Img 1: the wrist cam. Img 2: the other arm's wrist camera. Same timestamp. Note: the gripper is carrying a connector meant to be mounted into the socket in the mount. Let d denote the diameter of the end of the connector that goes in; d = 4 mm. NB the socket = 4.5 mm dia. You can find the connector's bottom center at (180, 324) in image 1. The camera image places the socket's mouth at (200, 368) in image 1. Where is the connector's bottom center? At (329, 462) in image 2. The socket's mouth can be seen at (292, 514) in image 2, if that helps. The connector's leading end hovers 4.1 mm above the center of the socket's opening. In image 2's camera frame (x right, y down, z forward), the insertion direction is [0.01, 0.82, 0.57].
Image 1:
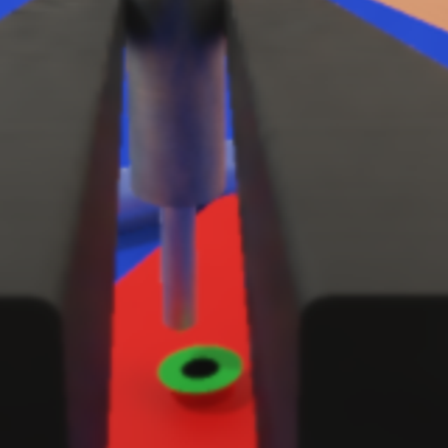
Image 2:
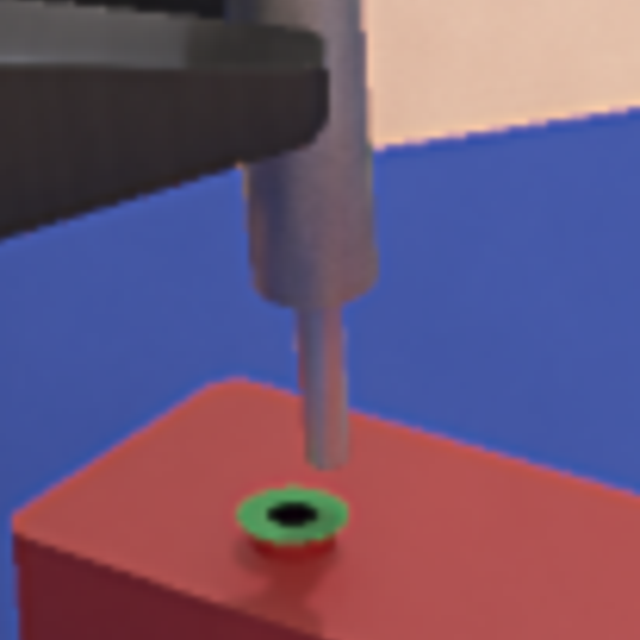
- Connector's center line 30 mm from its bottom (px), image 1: (175, 84)
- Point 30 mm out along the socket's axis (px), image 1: (166, 124)
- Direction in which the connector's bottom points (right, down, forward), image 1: [0.04, 0.93, 0.36]
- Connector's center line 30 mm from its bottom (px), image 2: (305, 140)
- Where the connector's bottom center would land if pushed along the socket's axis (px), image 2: (329, 505)
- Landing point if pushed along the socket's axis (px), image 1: (184, 355)
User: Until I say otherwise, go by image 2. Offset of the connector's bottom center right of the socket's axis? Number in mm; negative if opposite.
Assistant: 3.1
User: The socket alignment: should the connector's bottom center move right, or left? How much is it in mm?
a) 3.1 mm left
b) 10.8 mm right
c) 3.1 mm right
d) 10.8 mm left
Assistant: a
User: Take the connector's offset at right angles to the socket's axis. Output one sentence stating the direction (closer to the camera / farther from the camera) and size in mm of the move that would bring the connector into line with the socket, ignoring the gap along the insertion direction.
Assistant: Move it 1.7 mm closer to the camera.
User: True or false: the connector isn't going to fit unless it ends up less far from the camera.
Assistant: True
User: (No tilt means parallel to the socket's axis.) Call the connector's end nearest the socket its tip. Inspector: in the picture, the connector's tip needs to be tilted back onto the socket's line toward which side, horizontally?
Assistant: Left
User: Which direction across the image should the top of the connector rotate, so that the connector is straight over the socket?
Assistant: Right
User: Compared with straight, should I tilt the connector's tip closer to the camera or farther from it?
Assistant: Closer to the camera.
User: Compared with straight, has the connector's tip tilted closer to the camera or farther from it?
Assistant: Farther from the camera.
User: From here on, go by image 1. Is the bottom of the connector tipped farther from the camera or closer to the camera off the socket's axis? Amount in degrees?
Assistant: Farther, 3.8°
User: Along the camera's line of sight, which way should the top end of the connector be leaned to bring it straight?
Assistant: Away from the camera
